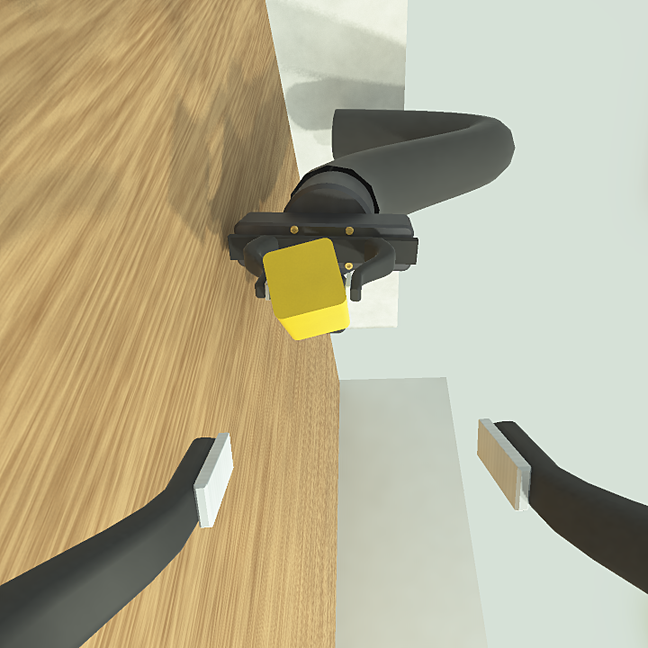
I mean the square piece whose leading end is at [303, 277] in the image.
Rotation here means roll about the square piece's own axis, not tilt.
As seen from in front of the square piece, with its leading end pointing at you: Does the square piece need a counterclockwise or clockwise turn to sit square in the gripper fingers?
Clockwise
